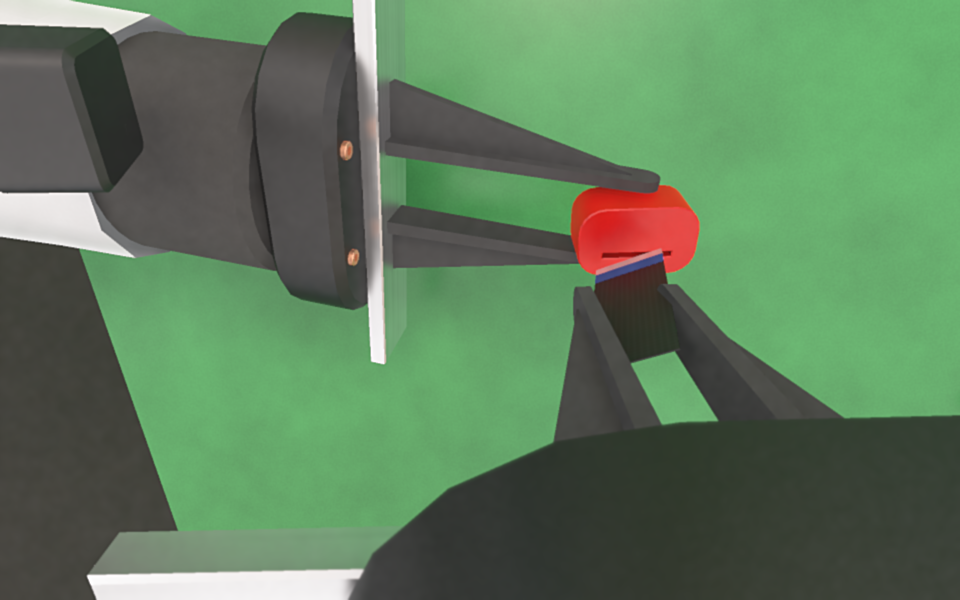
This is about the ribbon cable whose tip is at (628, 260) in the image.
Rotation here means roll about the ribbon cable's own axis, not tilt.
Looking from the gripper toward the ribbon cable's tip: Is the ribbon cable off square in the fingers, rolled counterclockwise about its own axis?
yes

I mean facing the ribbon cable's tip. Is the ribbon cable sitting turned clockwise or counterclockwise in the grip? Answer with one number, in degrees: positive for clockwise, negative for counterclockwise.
24

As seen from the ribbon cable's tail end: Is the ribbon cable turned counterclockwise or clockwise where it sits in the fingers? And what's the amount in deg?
24 degrees counterclockwise
